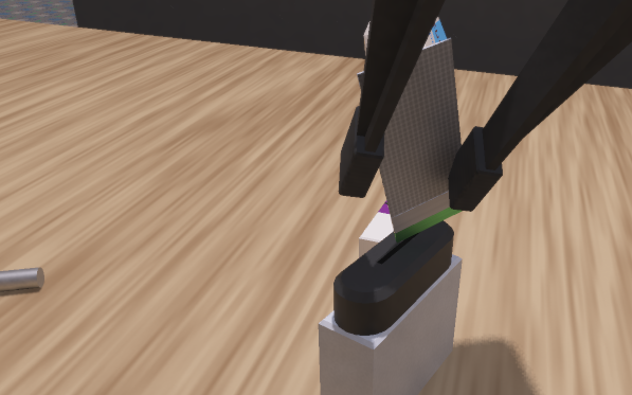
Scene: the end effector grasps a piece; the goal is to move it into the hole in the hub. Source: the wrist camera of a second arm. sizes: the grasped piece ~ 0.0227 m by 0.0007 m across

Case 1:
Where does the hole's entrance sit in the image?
(403, 242)
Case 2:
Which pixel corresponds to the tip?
(432, 224)
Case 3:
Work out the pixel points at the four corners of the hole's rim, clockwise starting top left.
(376, 261), (422, 223), (427, 225), (381, 263)
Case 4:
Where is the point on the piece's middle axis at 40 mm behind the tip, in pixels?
(413, 109)
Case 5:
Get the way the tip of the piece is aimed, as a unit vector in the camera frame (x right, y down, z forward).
[0.10, 0.71, 0.69]
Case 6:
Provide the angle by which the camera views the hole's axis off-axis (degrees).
57 degrees
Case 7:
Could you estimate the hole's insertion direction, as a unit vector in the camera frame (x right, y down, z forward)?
[-0.07, 0.89, 0.45]
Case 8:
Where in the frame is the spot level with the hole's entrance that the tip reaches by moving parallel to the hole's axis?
(431, 235)
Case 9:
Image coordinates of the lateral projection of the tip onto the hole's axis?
(404, 231)
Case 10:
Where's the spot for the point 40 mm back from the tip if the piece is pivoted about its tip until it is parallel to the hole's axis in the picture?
(443, 86)
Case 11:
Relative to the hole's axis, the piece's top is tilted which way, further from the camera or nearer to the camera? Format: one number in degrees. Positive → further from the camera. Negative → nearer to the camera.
-18
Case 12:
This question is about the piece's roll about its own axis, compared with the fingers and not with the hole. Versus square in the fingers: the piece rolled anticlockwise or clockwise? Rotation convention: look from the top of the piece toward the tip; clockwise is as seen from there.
anticlockwise
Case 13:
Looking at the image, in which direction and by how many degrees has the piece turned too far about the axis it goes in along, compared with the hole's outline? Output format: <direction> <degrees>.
clockwise 32
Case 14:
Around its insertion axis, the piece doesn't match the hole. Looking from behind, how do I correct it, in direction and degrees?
Counter-clockwise by 32°
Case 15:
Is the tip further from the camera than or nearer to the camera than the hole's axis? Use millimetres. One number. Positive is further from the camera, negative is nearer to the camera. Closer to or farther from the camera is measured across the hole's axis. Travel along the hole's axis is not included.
4.5
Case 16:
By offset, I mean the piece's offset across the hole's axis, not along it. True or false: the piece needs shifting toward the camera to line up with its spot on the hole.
True
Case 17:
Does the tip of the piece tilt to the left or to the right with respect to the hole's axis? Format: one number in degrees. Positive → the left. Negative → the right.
-10
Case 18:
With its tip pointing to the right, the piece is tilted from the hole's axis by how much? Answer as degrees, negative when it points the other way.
10
